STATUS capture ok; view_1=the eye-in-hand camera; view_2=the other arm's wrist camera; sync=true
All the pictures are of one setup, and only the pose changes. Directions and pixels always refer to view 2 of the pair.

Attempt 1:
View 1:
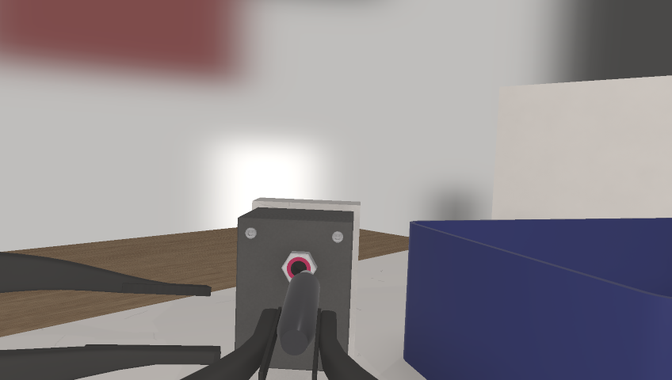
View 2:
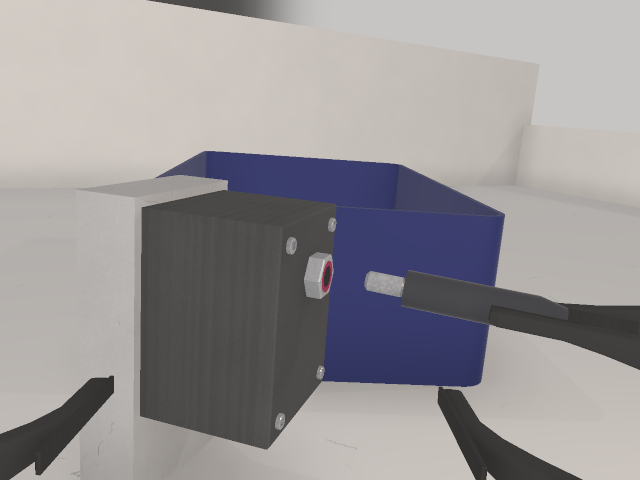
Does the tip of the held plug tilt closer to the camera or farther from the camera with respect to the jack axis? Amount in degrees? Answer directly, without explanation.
closer, 4°
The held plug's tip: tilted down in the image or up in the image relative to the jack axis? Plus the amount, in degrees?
up, 2°

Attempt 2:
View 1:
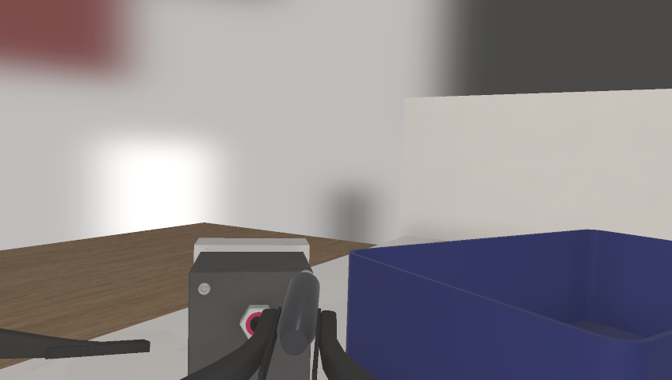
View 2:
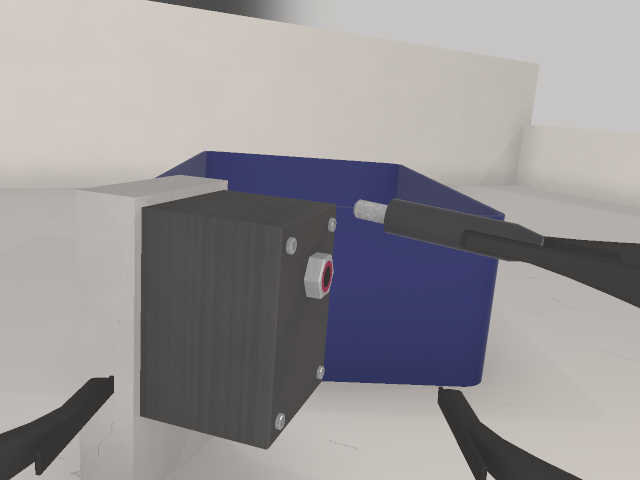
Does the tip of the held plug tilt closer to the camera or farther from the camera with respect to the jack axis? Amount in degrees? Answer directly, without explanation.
farther, 8°
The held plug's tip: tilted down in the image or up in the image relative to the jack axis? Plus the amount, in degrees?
up, 5°

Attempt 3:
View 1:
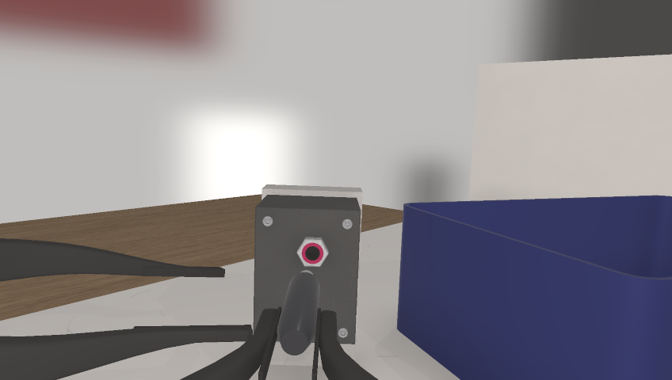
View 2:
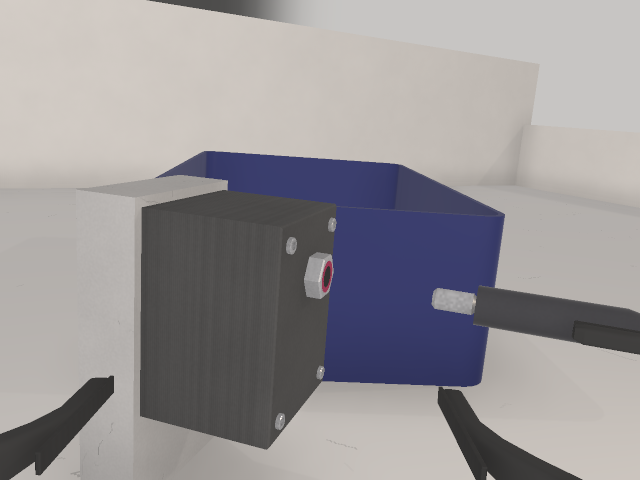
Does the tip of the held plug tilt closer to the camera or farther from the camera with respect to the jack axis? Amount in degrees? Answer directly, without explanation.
0°
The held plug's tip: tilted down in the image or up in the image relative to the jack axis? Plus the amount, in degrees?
0°

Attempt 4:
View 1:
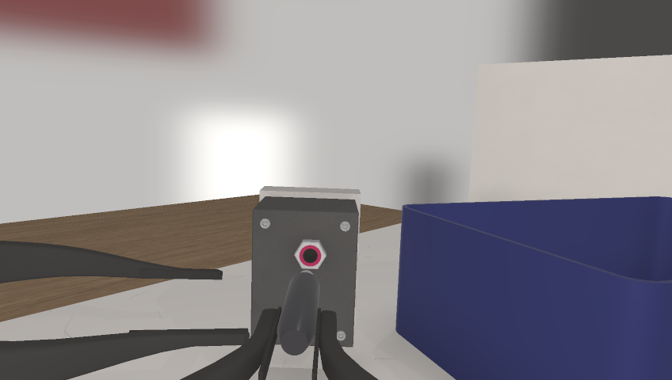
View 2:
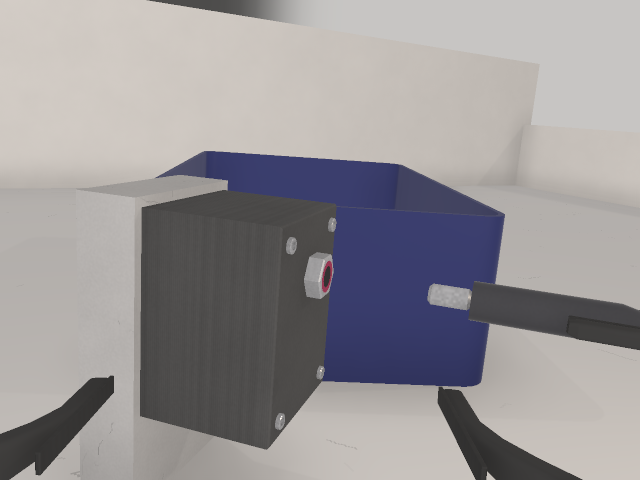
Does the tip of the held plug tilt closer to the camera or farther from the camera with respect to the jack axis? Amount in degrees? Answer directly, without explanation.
0°
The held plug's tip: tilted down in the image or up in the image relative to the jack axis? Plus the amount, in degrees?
0°

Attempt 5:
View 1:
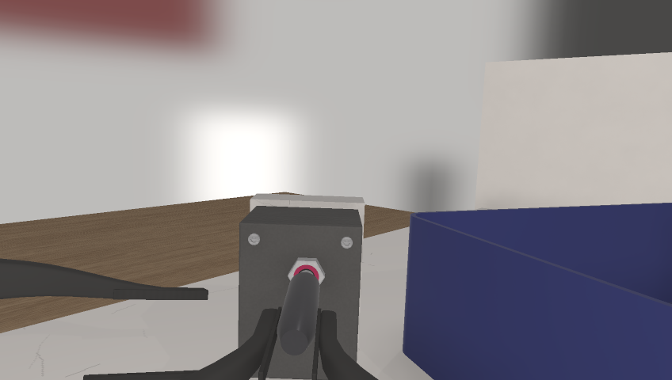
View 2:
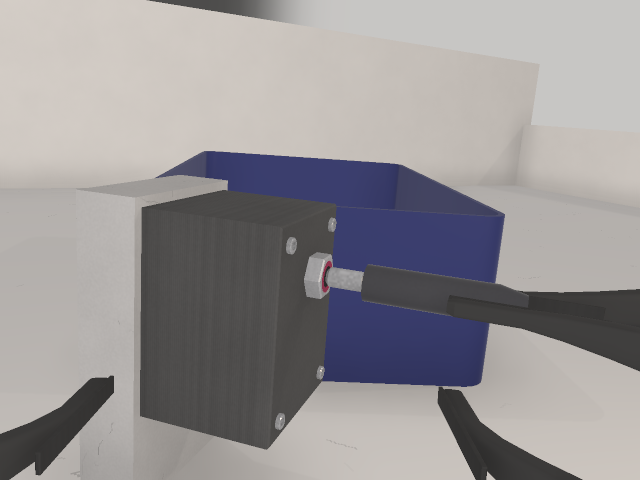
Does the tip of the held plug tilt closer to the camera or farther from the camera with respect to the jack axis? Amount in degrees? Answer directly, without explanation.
0°
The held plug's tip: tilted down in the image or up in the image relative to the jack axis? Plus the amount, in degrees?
0°
